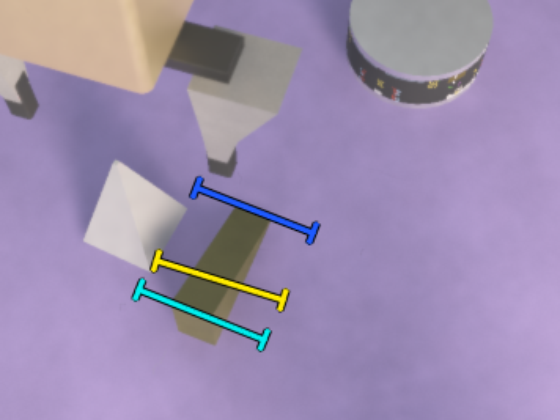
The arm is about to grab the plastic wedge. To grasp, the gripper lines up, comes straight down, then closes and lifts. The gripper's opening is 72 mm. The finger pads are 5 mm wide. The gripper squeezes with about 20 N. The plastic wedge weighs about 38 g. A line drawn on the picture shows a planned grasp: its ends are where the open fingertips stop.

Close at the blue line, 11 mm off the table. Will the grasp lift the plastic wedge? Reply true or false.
false
